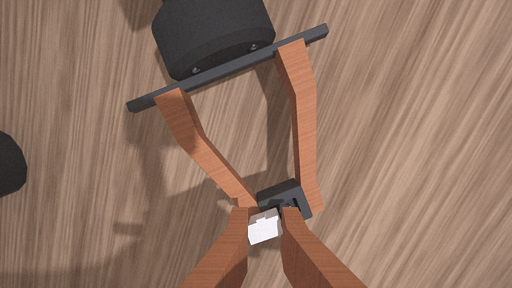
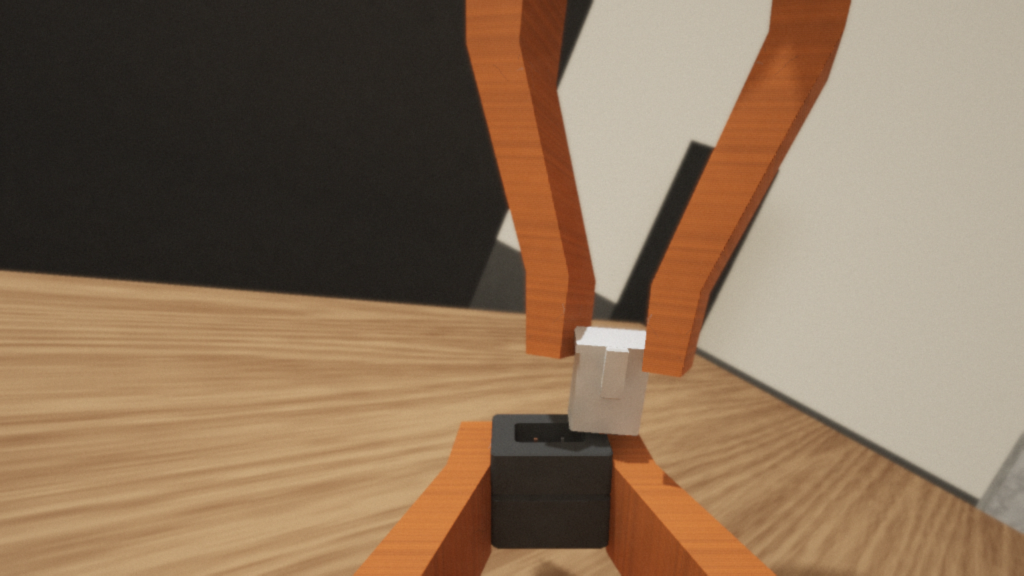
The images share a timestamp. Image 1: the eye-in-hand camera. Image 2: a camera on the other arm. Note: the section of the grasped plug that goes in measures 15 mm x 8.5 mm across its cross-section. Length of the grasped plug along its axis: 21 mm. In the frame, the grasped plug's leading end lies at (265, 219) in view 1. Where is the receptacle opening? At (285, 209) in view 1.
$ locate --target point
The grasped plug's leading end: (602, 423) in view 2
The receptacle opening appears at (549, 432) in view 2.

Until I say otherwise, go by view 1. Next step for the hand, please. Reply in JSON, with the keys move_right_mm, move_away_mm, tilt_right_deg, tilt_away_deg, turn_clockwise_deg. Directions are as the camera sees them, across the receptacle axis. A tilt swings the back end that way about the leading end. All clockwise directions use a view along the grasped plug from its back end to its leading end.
{"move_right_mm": 11.7, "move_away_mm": -0.7, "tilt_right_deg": 4, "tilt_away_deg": 6, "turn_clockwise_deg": -1}
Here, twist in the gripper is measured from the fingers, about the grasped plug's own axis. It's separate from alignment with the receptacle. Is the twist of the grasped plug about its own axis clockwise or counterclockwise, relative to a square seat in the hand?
Counterclockwise
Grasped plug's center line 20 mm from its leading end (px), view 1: (264, 229)
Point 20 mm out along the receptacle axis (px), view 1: (291, 222)
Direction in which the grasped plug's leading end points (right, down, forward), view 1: [0.07, 0.00, 1.00]
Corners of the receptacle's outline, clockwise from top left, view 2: (514, 423), (581, 423), (586, 442), (514, 442)
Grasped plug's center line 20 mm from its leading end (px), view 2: (613, 342)
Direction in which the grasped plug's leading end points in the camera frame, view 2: [-0.07, 0.93, 0.36]
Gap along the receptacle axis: 0.22 cm
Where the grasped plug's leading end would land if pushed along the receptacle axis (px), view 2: (601, 432)
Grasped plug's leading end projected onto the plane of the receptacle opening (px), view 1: (265, 218)
